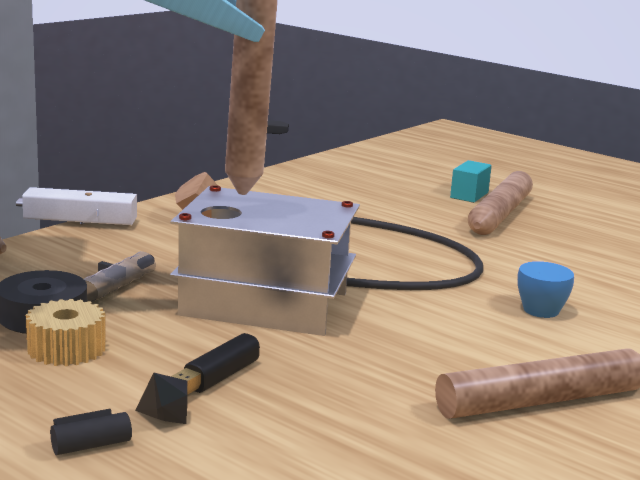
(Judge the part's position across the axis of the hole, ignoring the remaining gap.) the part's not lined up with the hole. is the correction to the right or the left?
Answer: to the left

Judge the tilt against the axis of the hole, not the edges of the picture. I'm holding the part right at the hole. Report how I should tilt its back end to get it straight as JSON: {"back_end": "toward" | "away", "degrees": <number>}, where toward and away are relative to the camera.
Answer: {"back_end": "away", "degrees": 2}

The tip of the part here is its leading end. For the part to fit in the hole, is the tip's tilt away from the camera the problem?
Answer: Yes

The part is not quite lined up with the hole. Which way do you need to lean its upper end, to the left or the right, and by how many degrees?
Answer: To the left, 2°

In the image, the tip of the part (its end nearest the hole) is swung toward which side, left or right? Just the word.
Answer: left

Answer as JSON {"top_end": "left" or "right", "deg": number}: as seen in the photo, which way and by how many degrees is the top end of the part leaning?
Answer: {"top_end": "right", "deg": 2}
